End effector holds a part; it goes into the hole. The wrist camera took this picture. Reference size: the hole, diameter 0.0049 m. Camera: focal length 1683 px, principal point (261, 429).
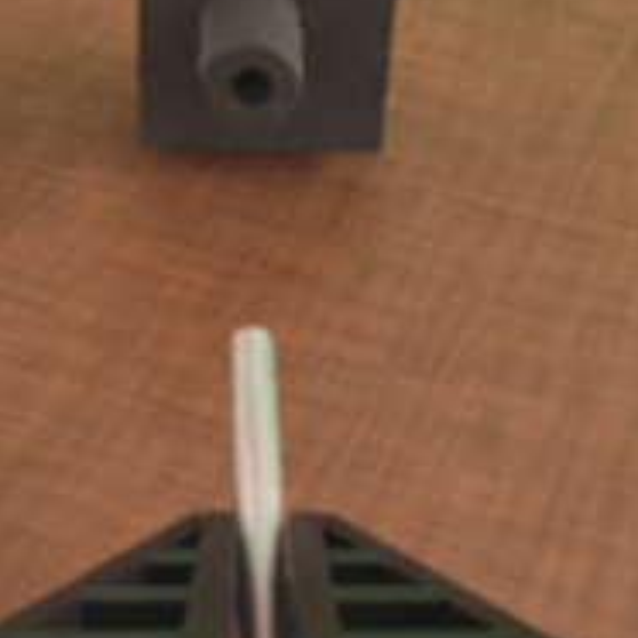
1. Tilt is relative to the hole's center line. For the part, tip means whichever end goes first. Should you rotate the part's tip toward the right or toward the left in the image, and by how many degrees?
Toward the right, 2°
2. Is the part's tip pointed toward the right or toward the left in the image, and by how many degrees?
Toward the left, 2°
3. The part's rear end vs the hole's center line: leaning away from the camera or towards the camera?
away
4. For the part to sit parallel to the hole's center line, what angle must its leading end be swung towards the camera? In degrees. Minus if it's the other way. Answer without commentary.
-3
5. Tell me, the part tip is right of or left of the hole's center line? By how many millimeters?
0 mm
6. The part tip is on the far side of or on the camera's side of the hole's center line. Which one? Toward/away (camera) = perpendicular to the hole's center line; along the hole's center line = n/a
far side
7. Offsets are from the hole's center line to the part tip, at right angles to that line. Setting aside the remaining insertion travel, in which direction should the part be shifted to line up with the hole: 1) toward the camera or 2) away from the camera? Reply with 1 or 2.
1
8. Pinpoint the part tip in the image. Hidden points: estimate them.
(251, 344)
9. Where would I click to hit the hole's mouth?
(250, 88)
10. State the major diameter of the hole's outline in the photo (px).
45
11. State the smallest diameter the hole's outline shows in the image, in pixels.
39
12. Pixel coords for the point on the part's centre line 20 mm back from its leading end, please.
(258, 500)
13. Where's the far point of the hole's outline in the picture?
(250, 108)
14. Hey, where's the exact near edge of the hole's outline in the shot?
(250, 68)
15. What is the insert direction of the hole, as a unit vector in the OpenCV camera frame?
[-0.01, -0.68, 0.74]
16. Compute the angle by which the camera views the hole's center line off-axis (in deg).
31
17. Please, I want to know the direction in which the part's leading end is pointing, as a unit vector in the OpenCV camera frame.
[-0.04, -0.71, 0.71]
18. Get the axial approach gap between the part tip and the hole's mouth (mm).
37
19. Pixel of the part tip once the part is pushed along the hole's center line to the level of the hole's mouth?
(249, 133)
